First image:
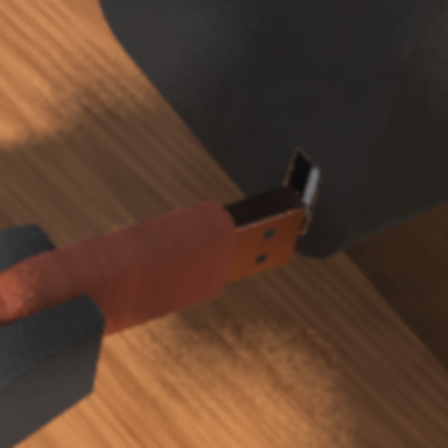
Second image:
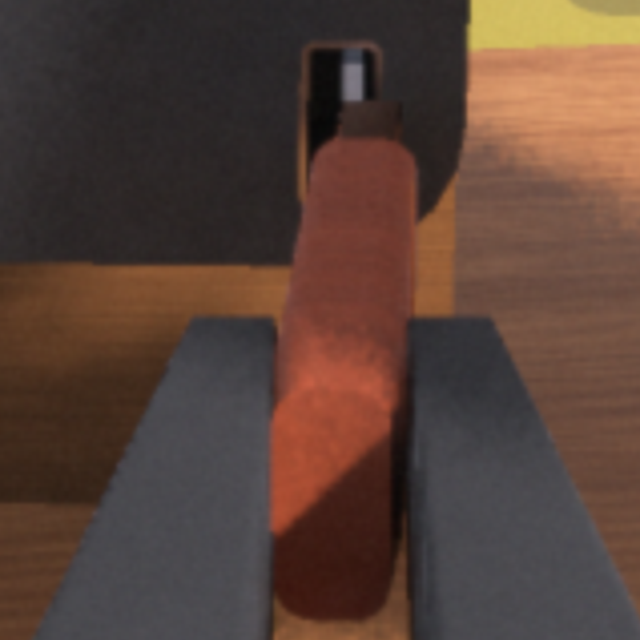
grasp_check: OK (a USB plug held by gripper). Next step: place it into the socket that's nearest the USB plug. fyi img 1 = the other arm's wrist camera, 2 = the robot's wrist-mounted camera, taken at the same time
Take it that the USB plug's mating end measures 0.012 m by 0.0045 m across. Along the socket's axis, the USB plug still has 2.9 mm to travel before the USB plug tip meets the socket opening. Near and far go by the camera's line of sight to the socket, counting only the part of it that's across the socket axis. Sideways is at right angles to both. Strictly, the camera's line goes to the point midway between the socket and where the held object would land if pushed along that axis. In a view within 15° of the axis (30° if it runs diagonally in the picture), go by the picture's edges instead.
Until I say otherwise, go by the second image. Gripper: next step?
Tilt the USB plug's back end 4° right and 2° to the far side, pivoting on its tip. Shift the USB plug 2.3 mm left and 2.7 mm to the near side. Then guide it straight in.
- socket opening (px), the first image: (300, 191)
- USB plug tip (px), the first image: (290, 222)
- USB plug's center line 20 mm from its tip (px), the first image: (167, 264)
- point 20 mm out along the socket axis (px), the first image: (182, 242)
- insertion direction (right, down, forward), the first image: [0.87, -0.28, 0.41]
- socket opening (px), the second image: (340, 126)
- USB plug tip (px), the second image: (372, 174)
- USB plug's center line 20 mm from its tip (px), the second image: (358, 292)
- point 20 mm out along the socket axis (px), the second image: (340, 246)
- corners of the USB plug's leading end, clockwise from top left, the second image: (342, 98), (402, 99), (401, 250), (342, 248)
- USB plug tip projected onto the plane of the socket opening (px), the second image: (372, 158)
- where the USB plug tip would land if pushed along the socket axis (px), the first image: (307, 215)
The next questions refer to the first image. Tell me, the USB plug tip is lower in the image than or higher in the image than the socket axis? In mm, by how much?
lower, 3.4 mm
